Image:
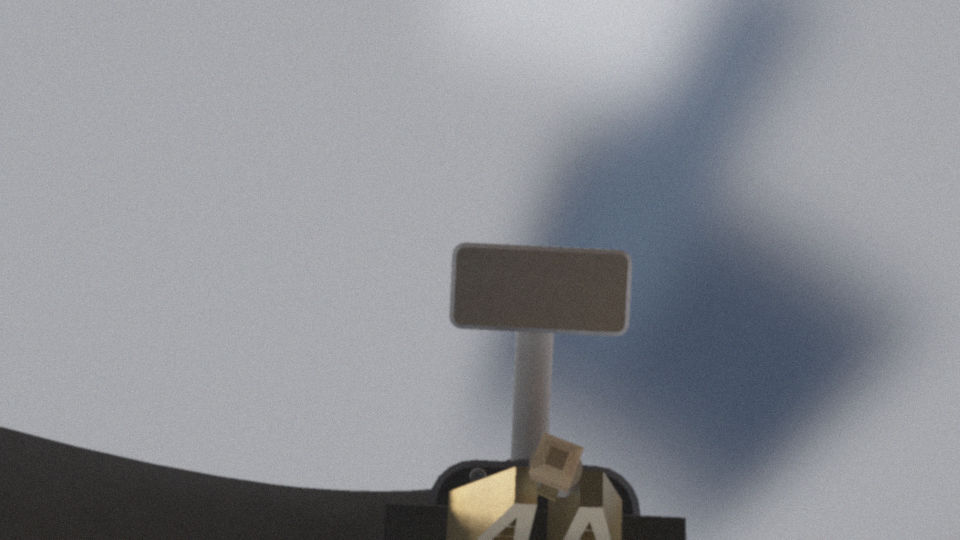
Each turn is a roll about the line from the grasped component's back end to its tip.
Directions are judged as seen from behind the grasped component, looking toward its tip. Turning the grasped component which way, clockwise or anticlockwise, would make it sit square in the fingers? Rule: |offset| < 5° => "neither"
clockwise
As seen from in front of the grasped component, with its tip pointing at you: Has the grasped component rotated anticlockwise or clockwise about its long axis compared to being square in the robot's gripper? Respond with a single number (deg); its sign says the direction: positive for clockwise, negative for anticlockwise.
18.6
